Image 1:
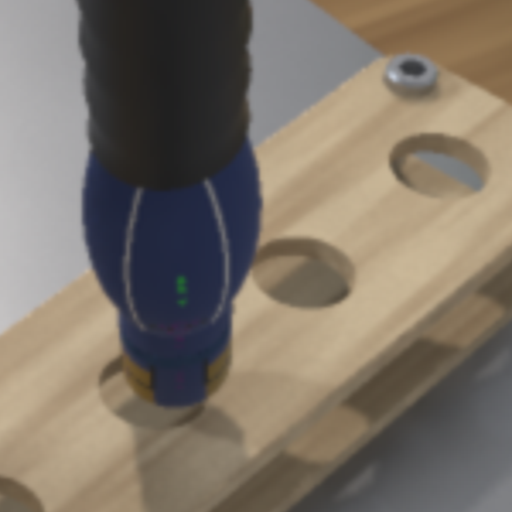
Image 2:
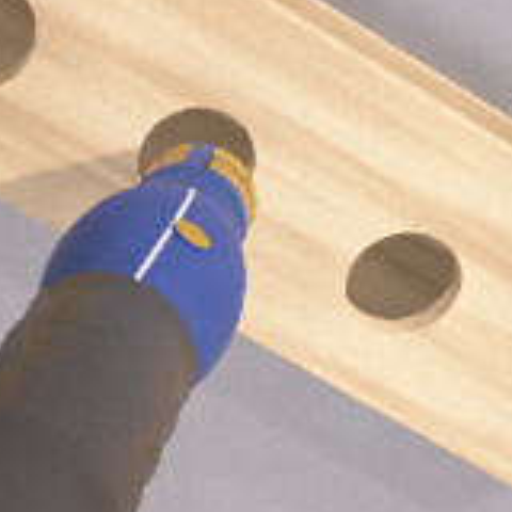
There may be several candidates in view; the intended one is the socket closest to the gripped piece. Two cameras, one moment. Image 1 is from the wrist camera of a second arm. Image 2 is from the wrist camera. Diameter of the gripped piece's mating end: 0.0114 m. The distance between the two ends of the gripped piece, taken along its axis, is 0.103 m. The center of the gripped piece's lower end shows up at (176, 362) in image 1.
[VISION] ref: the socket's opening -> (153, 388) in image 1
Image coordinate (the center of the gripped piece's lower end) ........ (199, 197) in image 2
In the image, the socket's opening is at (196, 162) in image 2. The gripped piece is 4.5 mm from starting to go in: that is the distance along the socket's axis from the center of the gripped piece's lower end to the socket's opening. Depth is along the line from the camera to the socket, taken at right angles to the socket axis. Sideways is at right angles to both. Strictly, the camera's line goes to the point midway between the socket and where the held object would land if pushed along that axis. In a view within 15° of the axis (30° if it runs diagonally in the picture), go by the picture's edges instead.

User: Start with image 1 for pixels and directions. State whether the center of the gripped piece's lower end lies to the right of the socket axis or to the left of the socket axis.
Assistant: Right
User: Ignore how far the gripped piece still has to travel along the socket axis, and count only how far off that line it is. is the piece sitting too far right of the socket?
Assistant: yes
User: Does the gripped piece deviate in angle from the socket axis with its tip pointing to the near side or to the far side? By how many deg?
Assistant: Far side, 18 degrees
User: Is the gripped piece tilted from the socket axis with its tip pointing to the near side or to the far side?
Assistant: Far side
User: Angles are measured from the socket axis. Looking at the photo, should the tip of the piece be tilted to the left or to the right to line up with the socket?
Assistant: To the left.
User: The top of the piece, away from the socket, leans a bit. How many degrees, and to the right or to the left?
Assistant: 7° to the left
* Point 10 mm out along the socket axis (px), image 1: (167, 319)
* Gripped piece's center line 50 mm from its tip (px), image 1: (165, 58)
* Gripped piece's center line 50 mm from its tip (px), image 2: (78, 401)
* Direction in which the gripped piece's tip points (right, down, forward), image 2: [0.34, -0.29, 0.89]
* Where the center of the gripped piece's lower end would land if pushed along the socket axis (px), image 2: (193, 178)
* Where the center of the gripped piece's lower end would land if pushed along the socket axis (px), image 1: (170, 392)
